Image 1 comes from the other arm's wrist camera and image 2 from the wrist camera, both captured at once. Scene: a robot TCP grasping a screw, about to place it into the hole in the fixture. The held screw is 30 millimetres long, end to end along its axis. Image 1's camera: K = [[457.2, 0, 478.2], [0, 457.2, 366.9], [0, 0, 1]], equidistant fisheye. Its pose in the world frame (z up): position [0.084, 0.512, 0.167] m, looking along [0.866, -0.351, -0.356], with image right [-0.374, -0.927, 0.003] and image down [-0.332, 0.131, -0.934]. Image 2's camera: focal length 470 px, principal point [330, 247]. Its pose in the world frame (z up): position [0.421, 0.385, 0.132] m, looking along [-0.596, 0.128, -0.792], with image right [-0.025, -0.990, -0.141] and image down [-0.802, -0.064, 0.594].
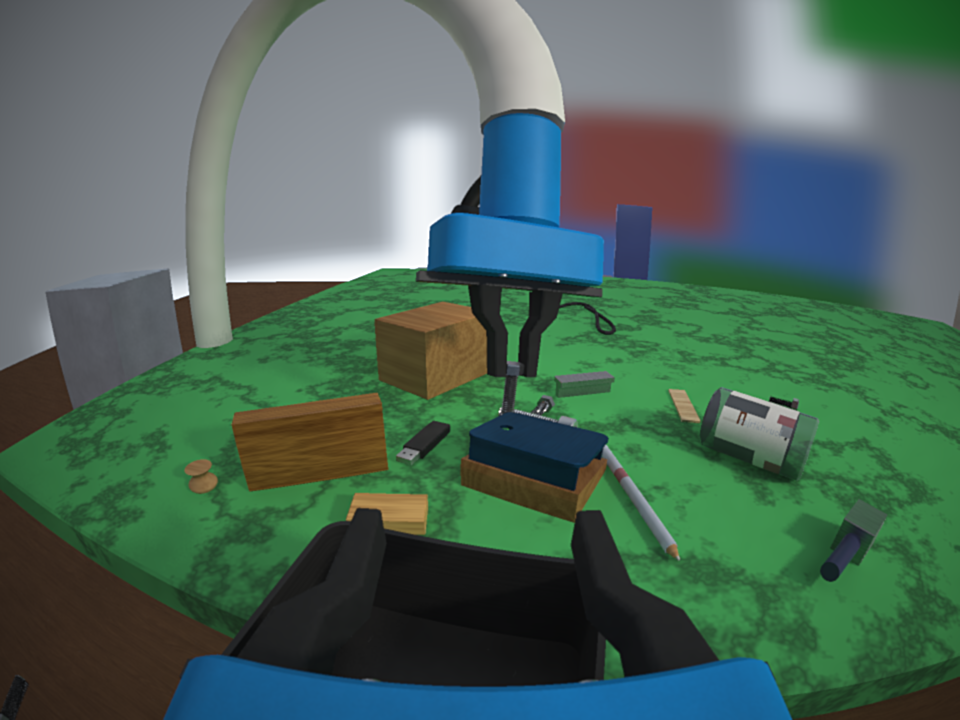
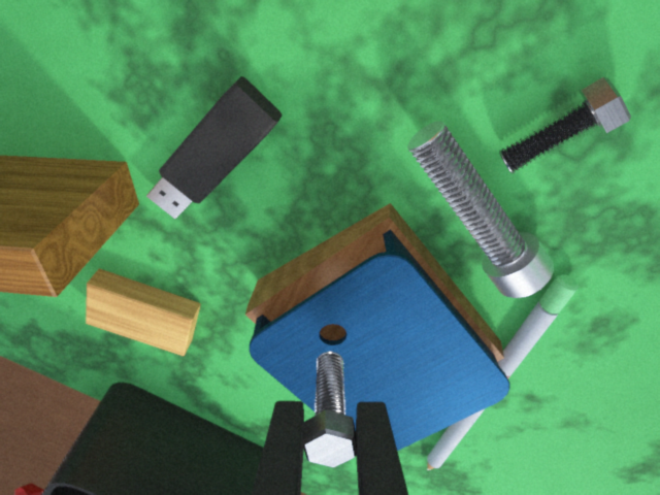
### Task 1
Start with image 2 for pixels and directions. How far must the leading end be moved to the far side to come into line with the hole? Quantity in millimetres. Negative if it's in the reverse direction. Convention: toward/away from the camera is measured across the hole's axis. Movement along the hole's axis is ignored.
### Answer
0

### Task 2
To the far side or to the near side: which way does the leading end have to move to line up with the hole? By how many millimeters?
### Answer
0 mm
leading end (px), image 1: [507, 410]
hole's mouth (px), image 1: [506, 427]
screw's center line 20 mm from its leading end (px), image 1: [511, 379]
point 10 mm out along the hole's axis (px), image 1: [508, 412]
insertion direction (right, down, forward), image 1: [-0.09, 0.97, 0.21]
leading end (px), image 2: [330, 360]
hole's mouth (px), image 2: [332, 334]
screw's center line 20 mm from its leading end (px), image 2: [330, 416]
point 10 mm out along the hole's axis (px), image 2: [333, 357]
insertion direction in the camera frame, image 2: [0.00, -0.51, 0.86]
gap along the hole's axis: 11 mm
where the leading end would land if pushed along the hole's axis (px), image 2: [330, 335]
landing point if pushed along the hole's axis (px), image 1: [505, 427]
